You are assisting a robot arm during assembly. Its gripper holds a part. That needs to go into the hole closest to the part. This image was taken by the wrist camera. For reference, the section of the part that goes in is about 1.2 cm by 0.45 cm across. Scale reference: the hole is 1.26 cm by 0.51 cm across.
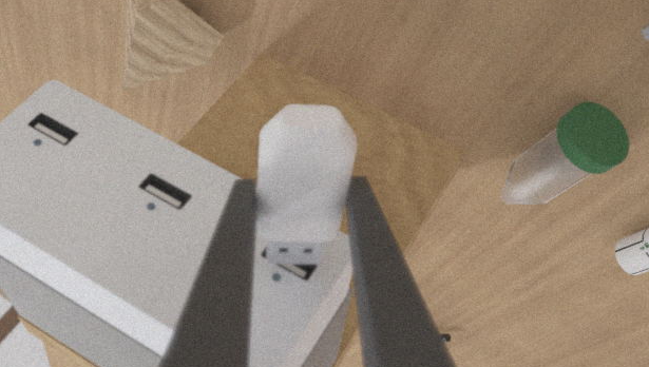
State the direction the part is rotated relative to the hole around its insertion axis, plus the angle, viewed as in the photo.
counterclockwise, 32°
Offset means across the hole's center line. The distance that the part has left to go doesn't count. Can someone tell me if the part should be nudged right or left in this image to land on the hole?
It should be nudged left.
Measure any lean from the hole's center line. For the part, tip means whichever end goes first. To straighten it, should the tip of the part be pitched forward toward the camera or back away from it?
The tip should be pitched back away from the camera.
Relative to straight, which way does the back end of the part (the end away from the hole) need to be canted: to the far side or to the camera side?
Camera side
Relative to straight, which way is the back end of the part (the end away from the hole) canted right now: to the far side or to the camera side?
Far side
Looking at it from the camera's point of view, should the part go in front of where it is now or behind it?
behind
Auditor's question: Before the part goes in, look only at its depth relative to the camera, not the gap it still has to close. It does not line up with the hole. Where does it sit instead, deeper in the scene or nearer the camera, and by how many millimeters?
Nearer the camera, 0.8 mm
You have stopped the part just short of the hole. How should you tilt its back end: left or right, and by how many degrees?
Left, 2°
